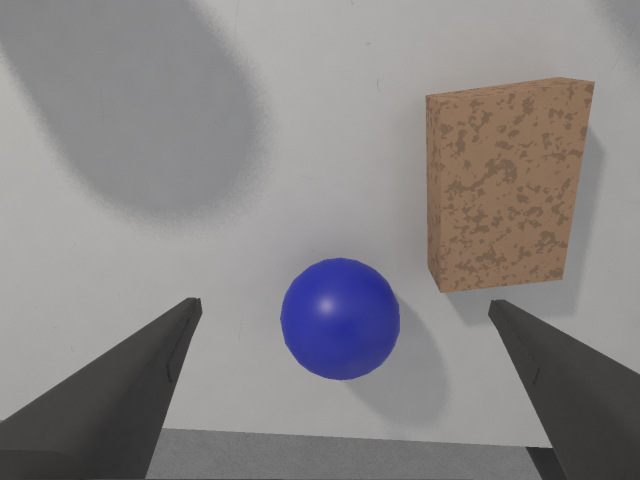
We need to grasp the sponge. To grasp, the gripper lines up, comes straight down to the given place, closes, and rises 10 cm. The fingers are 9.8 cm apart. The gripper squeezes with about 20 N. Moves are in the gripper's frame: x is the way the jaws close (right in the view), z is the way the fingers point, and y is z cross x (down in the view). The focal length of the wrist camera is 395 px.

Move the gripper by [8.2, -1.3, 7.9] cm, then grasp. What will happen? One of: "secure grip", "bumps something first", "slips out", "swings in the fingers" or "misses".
secure grip

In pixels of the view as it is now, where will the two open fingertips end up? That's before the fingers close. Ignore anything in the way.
[402, 193] and [594, 195]

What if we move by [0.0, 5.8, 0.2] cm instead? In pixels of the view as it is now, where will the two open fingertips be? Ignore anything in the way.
[220, 418] and [459, 419]

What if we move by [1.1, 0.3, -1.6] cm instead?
[226, 343] and [545, 345]

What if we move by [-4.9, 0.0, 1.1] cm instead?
[74, 286] and [343, 288]

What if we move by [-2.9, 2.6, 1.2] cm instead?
[143, 340] and [391, 341]

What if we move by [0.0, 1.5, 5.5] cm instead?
[235, 263] and [439, 265]

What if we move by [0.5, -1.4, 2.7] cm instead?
[229, 234] and [482, 236]

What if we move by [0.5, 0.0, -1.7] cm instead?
[204, 339] and [528, 340]

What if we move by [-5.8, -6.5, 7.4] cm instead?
[93, 80] and [319, 82]
